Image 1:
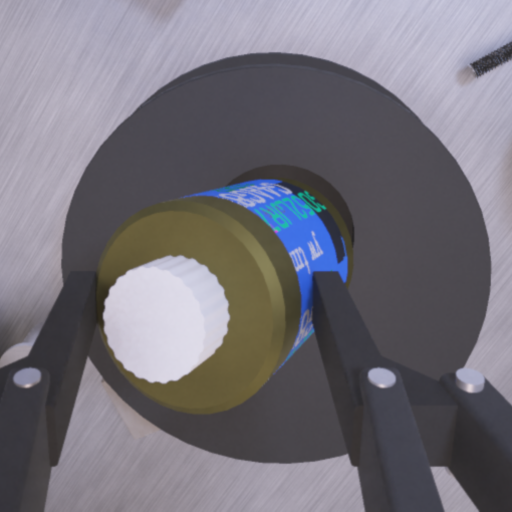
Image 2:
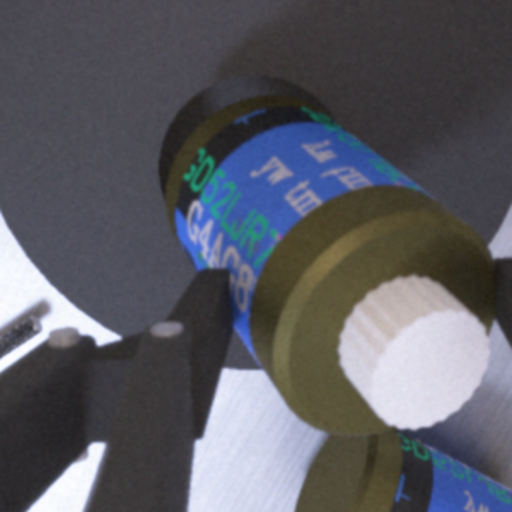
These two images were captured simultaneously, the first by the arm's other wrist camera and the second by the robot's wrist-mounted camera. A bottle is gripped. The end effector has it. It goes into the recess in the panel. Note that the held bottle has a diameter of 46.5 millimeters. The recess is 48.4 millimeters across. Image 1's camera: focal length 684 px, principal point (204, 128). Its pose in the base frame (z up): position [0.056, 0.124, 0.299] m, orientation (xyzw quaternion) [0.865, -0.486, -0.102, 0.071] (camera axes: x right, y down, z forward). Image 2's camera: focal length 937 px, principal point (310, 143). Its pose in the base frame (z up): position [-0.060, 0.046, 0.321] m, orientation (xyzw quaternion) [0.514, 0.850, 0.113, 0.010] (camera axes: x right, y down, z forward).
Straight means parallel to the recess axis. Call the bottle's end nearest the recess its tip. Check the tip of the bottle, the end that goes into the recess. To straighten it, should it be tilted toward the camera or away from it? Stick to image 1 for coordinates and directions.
Toward the camera

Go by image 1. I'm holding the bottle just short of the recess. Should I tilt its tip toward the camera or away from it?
Toward the camera.

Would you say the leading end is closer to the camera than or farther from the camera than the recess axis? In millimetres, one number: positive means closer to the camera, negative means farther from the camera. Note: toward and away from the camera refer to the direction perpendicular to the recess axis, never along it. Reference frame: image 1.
0

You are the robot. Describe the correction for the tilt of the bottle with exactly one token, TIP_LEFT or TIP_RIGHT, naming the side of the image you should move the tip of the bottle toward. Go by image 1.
TIP_LEFT

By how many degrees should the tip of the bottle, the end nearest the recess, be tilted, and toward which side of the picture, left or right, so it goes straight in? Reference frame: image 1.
18° to the left

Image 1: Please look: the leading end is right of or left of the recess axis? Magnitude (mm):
0 mm

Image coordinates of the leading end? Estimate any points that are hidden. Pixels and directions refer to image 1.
(279, 252)

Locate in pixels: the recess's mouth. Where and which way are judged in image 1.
(279, 235)

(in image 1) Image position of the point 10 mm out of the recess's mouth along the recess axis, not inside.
(279, 247)

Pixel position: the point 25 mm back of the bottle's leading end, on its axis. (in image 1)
(250, 268)

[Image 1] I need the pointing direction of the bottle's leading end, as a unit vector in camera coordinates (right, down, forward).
[0.41, -0.01, 0.91]

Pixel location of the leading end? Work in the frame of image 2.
(256, 184)

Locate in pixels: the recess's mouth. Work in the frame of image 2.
(254, 169)

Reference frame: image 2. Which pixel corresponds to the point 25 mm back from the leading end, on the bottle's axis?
(298, 229)

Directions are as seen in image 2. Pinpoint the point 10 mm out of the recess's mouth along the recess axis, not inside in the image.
(256, 178)

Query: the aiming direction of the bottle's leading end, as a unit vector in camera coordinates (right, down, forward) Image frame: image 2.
[-0.41, -0.35, 0.84]

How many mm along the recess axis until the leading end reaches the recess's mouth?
15 mm

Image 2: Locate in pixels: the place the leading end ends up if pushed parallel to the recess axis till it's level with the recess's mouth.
(254, 170)

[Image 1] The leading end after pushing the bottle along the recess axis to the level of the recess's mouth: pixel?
(279, 234)
